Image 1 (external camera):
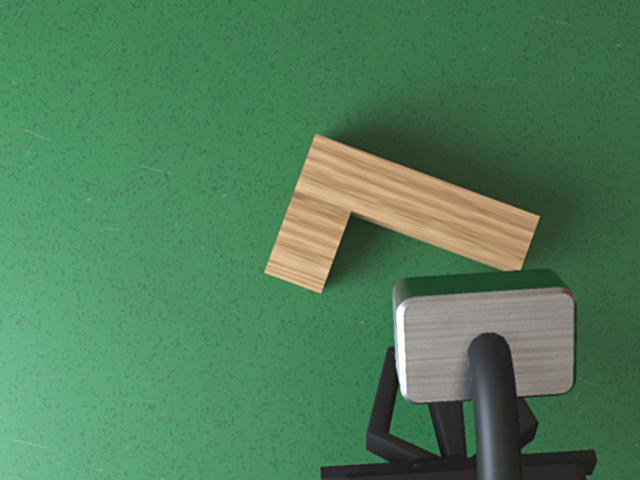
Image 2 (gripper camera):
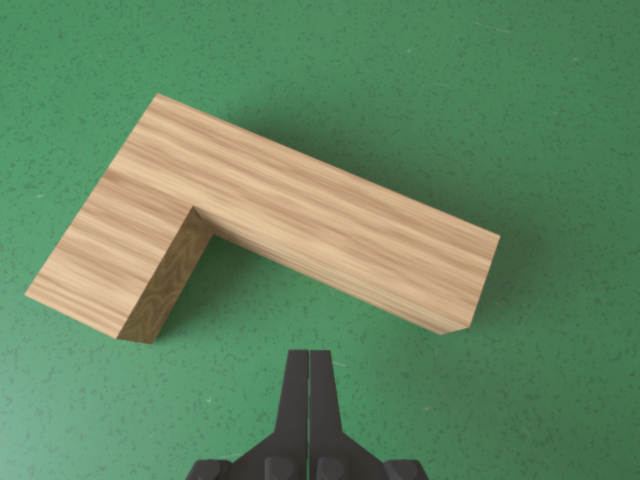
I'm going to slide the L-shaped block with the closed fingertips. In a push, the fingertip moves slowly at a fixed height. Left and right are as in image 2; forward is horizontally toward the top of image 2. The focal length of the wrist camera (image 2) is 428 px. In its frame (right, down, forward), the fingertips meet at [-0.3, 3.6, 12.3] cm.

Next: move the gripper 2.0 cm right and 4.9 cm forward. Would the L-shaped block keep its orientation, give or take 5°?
No

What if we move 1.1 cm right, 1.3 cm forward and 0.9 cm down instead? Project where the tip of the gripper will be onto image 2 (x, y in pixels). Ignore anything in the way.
[345, 322]

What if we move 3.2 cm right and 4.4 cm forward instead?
[411, 222]

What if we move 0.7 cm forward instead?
[309, 339]

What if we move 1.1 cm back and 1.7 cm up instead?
[308, 412]

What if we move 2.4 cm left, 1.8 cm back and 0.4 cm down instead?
[224, 432]

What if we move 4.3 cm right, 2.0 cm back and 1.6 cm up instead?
[485, 449]

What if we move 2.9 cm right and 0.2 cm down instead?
[407, 365]
